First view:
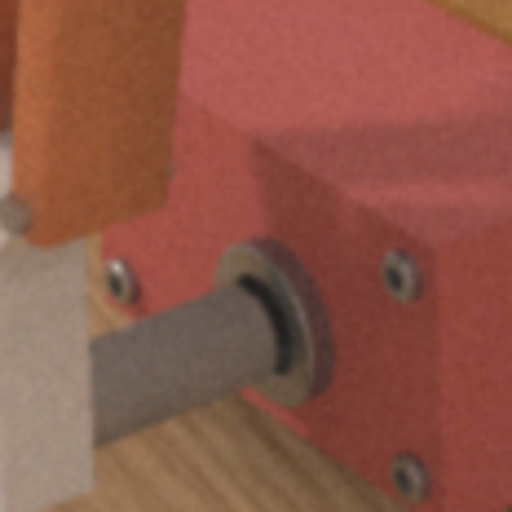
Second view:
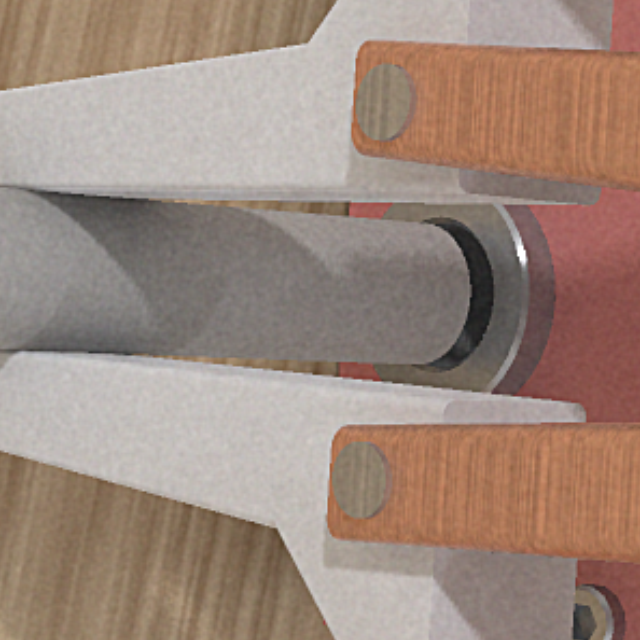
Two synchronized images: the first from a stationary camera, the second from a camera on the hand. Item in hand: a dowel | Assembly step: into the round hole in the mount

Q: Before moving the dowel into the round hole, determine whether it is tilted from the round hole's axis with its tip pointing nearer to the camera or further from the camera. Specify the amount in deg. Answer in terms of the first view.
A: 0 deg

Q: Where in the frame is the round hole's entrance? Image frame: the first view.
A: [260, 327]

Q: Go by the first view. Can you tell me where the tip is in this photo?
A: [252, 330]

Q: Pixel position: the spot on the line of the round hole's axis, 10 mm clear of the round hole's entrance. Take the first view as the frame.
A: [190, 355]

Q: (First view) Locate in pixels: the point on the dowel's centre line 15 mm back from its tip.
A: [147, 372]

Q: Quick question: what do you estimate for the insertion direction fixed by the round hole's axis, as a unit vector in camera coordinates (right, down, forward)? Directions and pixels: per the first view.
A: [0.83, -0.36, 0.44]

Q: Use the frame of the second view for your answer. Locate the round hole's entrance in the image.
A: [436, 294]

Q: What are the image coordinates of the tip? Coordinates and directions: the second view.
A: [427, 294]

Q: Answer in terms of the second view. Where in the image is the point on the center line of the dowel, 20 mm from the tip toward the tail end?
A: [246, 283]

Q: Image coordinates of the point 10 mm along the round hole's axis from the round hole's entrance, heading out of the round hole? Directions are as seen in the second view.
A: [349, 289]

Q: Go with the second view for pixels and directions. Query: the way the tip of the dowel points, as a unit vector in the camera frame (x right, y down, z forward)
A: [0.83, 0.04, 0.55]

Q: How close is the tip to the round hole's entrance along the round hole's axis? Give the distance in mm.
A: 1 mm

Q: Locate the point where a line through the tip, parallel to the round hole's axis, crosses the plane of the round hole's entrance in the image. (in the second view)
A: [436, 294]

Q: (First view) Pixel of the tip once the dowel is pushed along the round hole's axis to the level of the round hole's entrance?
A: [260, 327]
